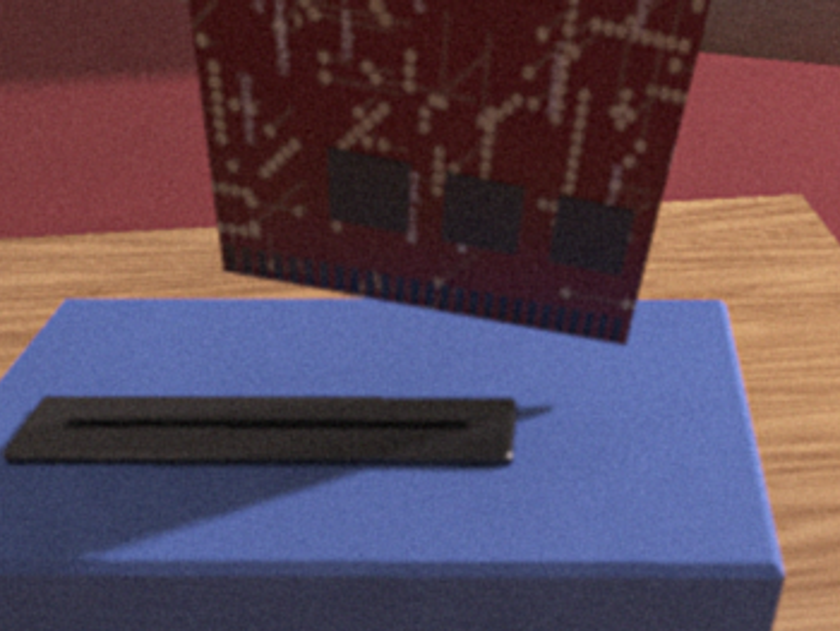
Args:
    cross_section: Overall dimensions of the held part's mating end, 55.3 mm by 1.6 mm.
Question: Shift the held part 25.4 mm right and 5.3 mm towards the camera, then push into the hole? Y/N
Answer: No. That move goes the wrong way. Tilt the held part's back end 10° left and 4° away from the camera, pivoting on its leading end. Move the held part 25.4 mm left and 5.3 mm towards the camera. Then guide it straight in.
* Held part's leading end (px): (431, 308)
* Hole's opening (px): (267, 423)
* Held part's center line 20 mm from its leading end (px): (441, 147)
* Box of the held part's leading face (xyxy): [228, 268, 620, 346]
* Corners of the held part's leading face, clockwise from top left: (231, 268), (620, 340), (620, 346), (228, 274)
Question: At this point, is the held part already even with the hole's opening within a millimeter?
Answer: No
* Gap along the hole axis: 10.5 mm
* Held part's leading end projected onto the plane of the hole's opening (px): (441, 379)
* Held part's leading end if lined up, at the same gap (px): (245, 351)
